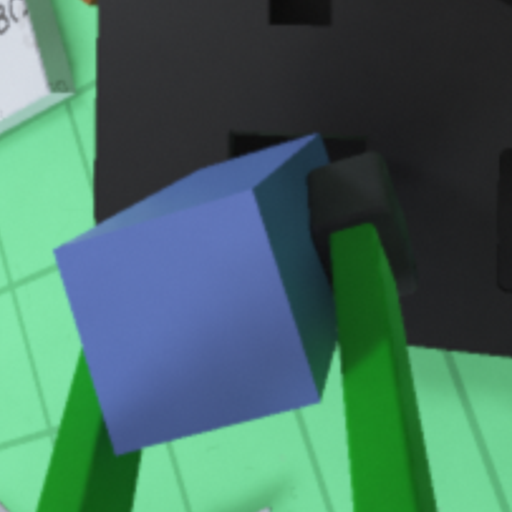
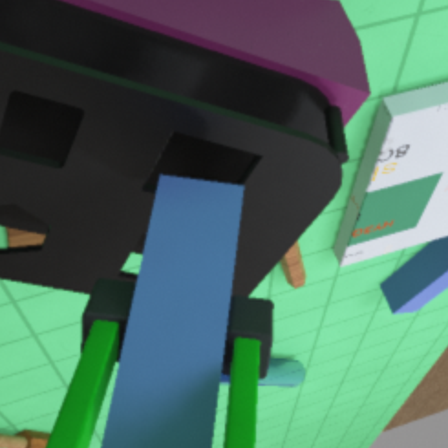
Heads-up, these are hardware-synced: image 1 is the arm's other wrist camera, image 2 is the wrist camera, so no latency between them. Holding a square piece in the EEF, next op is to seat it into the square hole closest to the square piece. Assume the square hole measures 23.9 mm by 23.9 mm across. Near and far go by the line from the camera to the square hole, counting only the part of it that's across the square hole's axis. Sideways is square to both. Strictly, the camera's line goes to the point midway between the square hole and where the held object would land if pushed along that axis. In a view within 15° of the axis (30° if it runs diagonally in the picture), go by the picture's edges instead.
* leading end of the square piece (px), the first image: (278, 212)
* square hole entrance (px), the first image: (296, 204)
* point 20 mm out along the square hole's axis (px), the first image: (262, 221)
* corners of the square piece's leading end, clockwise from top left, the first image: (199, 169), (319, 132), (360, 256), (238, 290)
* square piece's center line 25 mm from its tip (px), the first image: (256, 238)
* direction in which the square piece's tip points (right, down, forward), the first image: [0.20, 0.00, 0.98]
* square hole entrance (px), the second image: (200, 173)
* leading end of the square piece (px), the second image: (200, 207)
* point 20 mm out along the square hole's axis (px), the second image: (201, 234)
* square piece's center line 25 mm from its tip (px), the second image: (187, 285)
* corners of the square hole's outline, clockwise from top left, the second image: (173, 133), (259, 157), (223, 208), (143, 189)
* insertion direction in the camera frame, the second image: [-0.06, -0.83, 0.56]
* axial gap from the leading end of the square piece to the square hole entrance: 11.5 mm
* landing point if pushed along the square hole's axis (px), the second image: (199, 174)
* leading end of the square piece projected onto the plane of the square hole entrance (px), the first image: (296, 203)
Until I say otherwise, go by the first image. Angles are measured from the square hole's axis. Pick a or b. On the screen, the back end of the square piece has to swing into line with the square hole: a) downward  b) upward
b
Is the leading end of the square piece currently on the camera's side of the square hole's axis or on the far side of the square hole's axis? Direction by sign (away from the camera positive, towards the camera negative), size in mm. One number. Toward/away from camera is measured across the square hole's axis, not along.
-0.2
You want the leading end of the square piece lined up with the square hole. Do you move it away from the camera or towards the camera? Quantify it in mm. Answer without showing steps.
0.2 mm away
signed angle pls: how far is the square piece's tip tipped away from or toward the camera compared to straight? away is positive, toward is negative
+8°
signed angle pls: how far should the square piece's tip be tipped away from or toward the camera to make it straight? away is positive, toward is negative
-8°
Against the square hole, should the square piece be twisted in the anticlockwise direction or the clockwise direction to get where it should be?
clockwise
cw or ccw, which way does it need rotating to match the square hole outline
cw
